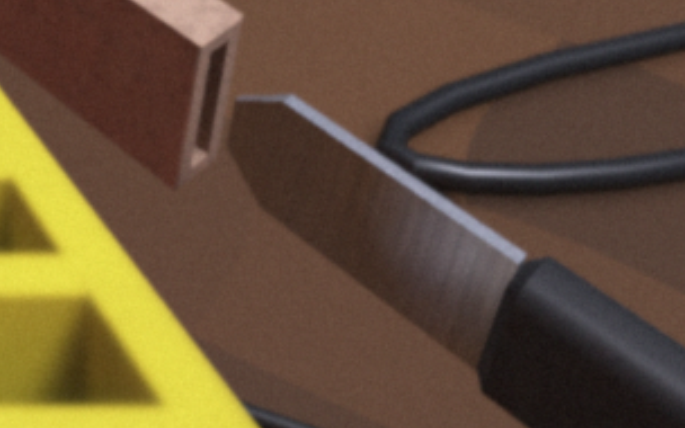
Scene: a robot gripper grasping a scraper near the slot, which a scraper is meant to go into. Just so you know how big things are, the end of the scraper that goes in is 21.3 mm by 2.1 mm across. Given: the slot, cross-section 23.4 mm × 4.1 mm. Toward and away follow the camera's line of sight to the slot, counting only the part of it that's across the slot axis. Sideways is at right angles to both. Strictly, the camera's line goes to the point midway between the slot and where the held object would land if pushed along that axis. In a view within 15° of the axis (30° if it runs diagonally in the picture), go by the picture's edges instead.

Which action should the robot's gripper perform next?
It's lined up and straight, so guide it straight in.
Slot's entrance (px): (209, 105)
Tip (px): (232, 121)
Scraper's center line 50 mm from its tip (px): (542, 344)
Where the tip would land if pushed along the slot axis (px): (210, 105)
